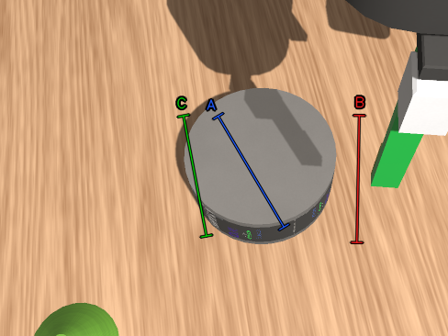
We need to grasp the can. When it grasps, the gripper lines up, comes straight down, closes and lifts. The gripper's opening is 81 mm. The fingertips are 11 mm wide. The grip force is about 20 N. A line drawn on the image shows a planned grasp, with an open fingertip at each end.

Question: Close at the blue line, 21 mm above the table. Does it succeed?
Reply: No
